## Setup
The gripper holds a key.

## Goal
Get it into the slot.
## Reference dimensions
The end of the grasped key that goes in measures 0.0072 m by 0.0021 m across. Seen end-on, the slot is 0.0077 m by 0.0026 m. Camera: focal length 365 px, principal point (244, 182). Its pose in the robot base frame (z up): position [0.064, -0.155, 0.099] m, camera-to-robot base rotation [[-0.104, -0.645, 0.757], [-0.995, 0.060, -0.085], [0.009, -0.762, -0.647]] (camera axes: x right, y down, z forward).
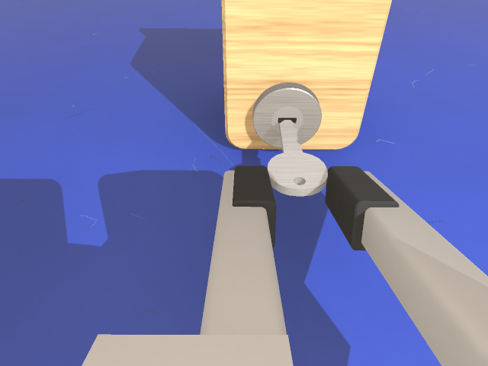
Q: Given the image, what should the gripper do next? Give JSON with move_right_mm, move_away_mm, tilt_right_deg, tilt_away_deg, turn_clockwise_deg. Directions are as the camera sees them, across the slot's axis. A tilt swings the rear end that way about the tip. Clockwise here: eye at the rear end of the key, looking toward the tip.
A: {"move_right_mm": 0.0, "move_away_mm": 0.1, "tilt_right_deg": 0, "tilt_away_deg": 0, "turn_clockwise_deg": 0}

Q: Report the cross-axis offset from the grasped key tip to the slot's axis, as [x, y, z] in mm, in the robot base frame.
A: [0.0, -0.1, -0.1]

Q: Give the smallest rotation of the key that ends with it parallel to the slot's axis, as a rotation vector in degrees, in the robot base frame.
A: [0, 0, 0]

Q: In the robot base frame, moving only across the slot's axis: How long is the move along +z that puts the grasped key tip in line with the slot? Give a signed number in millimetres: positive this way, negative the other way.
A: -0.1

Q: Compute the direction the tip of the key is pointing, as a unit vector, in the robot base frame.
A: [1.00, -0.10, 0.00]
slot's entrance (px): (287, 120)
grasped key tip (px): (287, 121)
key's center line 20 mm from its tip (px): (292, 149)
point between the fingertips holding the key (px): (296, 185)
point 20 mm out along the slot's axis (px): (292, 147)
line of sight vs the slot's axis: 31°
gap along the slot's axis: 1.4 mm
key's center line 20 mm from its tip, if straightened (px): (292, 149)
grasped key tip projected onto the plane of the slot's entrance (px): (287, 120)
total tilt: 0°
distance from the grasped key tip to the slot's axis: 0.1 mm
